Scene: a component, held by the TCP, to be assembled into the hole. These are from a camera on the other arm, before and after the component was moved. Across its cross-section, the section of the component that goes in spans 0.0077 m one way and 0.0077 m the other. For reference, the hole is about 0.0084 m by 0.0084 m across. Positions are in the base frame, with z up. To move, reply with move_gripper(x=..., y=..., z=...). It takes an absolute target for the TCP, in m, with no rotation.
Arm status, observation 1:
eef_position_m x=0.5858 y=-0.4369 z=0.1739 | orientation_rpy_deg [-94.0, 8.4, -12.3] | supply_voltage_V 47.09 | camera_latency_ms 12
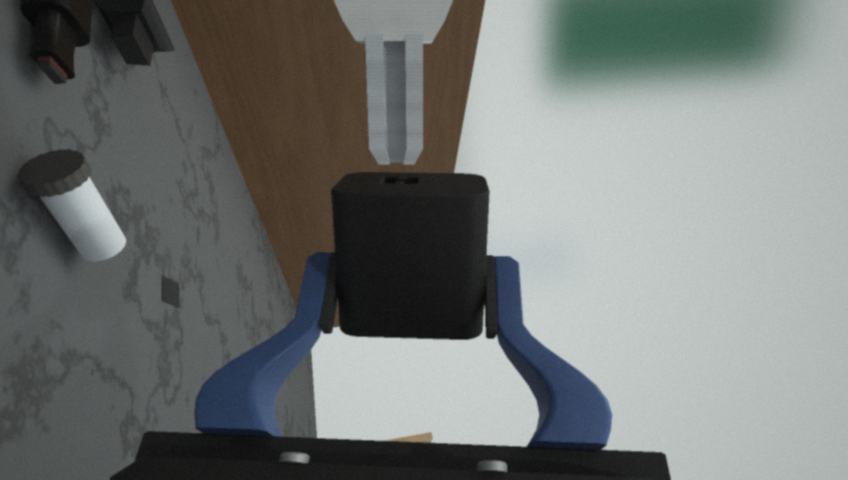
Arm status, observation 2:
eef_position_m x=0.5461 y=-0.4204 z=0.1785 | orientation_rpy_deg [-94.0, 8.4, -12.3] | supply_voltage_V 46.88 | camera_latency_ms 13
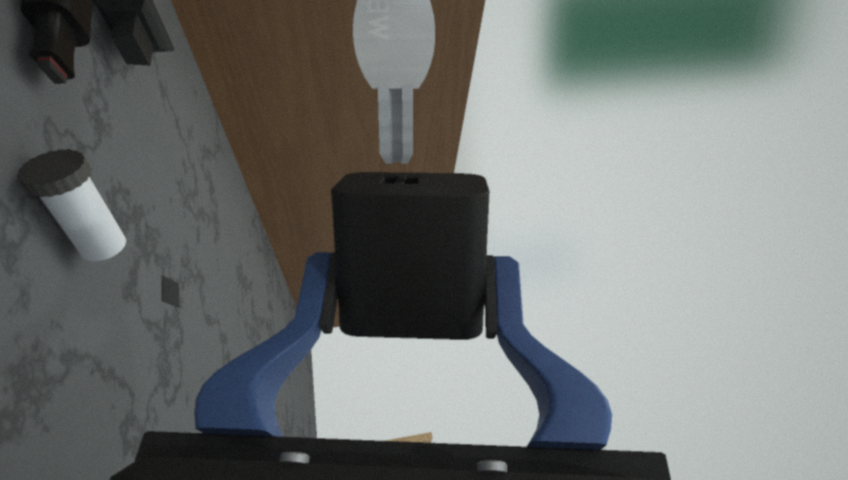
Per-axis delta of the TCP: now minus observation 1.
x=-0.0397 y=0.0165 z=0.0046

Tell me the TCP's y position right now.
-0.4204

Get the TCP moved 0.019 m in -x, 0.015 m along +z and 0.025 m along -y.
move_gripper(x=0.5271, y=-0.4454, z=0.1935)
